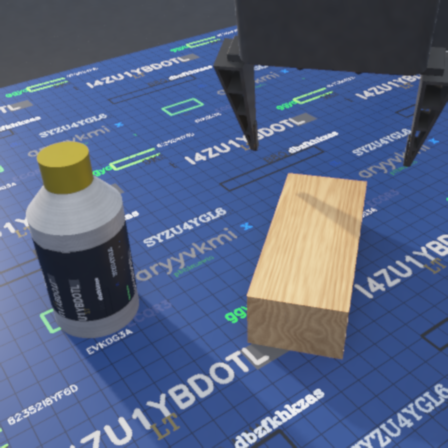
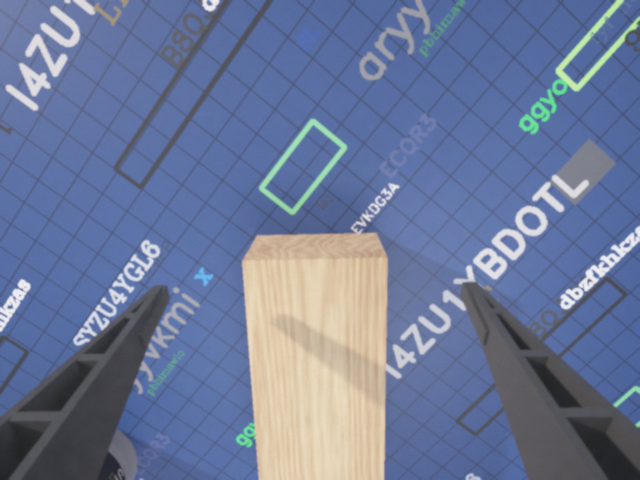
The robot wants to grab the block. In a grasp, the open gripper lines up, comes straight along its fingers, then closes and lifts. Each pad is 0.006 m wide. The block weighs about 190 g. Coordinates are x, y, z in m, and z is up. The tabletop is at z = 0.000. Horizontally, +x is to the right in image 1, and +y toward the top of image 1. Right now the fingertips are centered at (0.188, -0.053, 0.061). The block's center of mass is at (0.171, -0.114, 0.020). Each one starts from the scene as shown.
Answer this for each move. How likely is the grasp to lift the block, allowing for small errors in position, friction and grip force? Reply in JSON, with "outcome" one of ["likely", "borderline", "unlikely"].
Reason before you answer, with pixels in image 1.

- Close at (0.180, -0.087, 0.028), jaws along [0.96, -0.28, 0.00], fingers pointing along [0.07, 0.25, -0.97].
Open fingertips: (248, 211) and (395, 232)
Their height above the table: 0.028 m
Way in: clear.
The fingers overlap it by 0.013 m from their tips.
Width at the pads: 0.057 m
Once gripped, the pads press on it head-on.
Weight: about 190 g
Center of mass: (312, 255)
The pads can hold that.
Answer: {"outcome": "likely"}

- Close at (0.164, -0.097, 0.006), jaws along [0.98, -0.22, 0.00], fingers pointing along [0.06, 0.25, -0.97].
Open fingertips: (226, 246) and (371, 262)
Their height above the table: 0.006 m
Way in: clear.
The fingers overlap it by 0.035 m from their tips.
Width at the pads: 0.057 m
Once gripped, the pads press on it head-on.
Weight: about 190 g
Center of mass: (312, 255)
The pads can hold that.
Answer: {"outcome": "likely"}

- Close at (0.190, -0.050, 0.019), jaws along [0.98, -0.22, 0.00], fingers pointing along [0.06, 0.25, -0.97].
Open fingertips: (259, 195) and (396, 207)
Their height above the table: 0.019 m
Way in: clear.
The fingers overlap it by 0.022 m from their tips.
Width at the pads: 0.057 m
Once gripped, the pads press on it head-on.
Weight: about 190 g
Center of mass: (312, 255)
The pads can hold that.
Answer: {"outcome": "likely"}

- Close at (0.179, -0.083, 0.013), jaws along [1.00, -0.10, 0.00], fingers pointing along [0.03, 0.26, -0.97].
Open fingertips: (245, 232) and (389, 237)
Their height above the table: 0.013 m
Way in: clear.
The fingers overlap it by 0.028 m from their tips.
Width at the pads: 0.059 m
Once gripped, the pads press on it about 10° from head-on.
Weight: about 190 g
Center of mass: (312, 255)
The pads can hold that.
Answer: {"outcome": "likely"}

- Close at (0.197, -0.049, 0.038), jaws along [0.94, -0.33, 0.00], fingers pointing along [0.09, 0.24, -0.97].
Open fingertips: (270, 168) and (409, 189)
Their height above the table: 0.038 m
Way in: clear.
The fingers overlap it by 0.002 m from their tips.
They meet a corner or a slope.
That's too steep for friction to hold.
Answer: {"outcome": "unlikely"}

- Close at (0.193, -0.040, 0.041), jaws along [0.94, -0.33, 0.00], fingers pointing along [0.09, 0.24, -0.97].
Open fingertips: (264, 159) and (400, 179)
Their height above the table: 0.041 m
Way in: clear.
Between the pads: nothing. They close 0.005 m to the side of it.
Answer: {"outcome": "unlikely"}
